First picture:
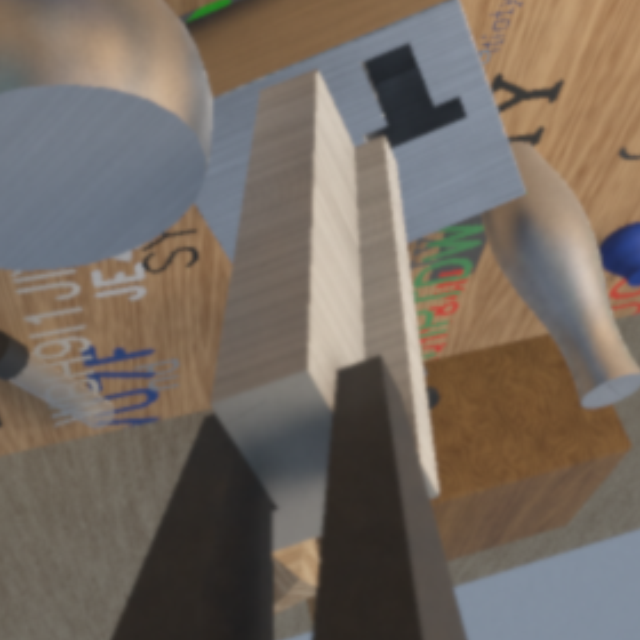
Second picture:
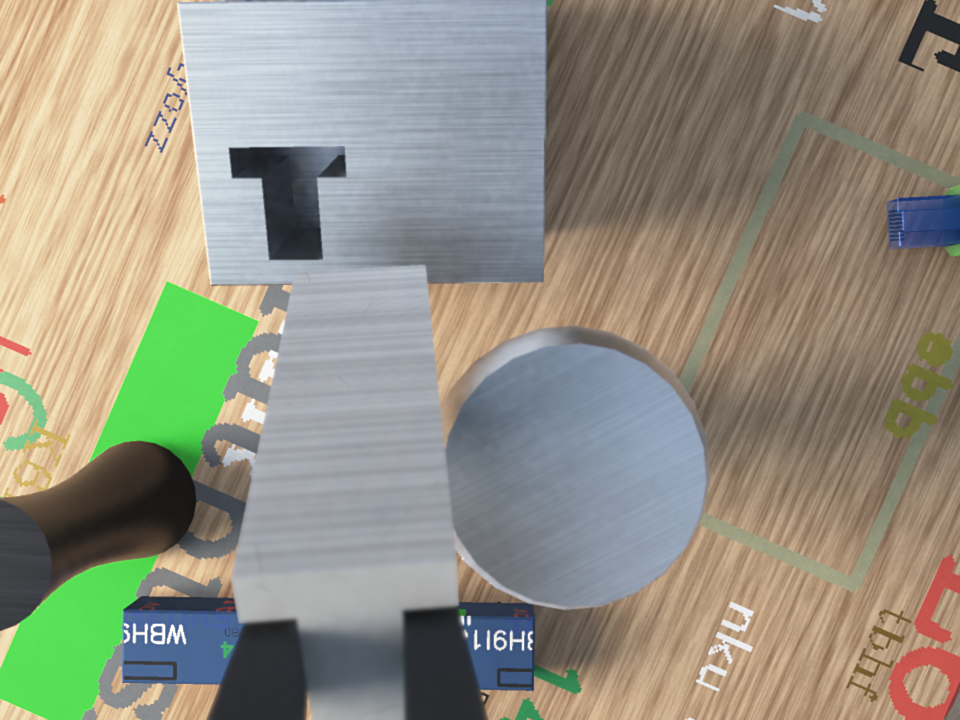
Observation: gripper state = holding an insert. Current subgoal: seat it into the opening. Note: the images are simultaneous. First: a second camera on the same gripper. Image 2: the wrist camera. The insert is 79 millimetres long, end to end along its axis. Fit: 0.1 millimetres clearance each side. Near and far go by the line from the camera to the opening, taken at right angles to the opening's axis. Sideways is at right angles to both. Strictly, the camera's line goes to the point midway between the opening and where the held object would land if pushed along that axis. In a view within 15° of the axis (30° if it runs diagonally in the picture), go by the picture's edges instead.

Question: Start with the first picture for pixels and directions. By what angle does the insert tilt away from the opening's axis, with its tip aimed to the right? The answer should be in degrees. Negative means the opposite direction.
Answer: 6

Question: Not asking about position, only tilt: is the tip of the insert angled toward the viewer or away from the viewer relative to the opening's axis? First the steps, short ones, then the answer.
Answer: If it were straight, the insert would be seen about 32° from end-on
It's seen about 26° from end-on
Its rear end leans 32 - 26 = 6° toward the viewer, so its tip points away from the viewer
Answer: away

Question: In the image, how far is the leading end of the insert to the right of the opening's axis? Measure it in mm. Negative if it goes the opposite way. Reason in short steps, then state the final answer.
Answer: Tip at (314, 132), opening at (402, 96)
Gap along the axis ≈ 27.5 mm
Pushed straight in, it lands at (297, 64)
Its miss has a component of 89.3 px to the left
Scale that way ≈ 4.78 px/mm
Offset = 89.3 / 4.78 = 18.7 mm
Answer: -18.7

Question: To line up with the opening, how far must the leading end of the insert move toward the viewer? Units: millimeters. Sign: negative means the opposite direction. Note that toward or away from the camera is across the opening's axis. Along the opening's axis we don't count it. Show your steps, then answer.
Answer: The first picture: tip at (314, 132), opening at (402, 96)
The second picture: tip at (365, 326), opening at (291, 204)
Let g be the gap along the axis, d the offset away from the first picture's camera, and s the offset to the right in the first picture
s ≈ -18.7 mm
In the first picture it looks 0.0 mm out along the axis: 0.52 g + 0.85 d + 0.08 s = 0.0
In the second picture it looks 7.0 mm out along the axis: 0.28 g - 0.73 d + 0.63 s = 7.0
Solving: g = 27.6 mm, d = -15.1 mm
Answer: -15.1

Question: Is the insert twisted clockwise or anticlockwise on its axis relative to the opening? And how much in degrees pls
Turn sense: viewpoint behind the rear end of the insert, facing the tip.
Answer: anticlockwise, 1 degree

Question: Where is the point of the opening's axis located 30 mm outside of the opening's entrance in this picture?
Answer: (434, 172)

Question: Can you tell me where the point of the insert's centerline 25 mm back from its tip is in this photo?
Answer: (312, 203)

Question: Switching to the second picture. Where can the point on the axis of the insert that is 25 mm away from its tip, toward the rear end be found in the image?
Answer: (363, 396)

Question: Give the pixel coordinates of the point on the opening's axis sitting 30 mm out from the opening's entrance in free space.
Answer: (257, 240)

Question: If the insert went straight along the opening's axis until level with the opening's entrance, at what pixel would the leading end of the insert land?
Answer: (381, 283)

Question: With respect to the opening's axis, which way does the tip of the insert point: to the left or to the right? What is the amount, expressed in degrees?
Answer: left, 9 degrees
